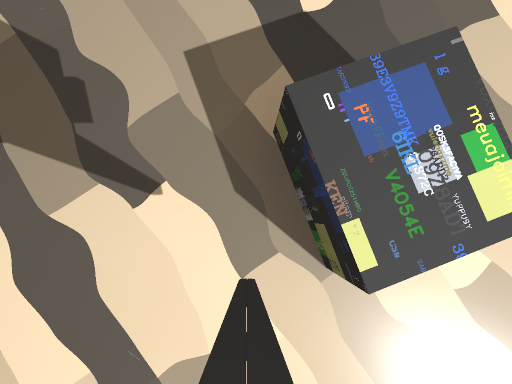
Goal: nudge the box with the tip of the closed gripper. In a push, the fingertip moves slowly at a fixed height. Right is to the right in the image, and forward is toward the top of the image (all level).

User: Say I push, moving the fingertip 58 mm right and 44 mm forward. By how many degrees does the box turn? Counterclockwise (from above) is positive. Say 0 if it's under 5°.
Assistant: 0

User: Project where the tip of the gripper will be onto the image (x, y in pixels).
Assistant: (373, 182)

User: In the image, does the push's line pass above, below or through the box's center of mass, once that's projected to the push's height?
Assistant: Through it

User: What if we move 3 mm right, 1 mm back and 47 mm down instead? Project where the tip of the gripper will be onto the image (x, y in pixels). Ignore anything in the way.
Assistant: (253, 266)

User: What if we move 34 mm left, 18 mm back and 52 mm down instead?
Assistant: (191, 295)

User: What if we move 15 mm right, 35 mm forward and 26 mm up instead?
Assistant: (288, 199)

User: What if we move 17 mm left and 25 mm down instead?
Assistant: (214, 272)
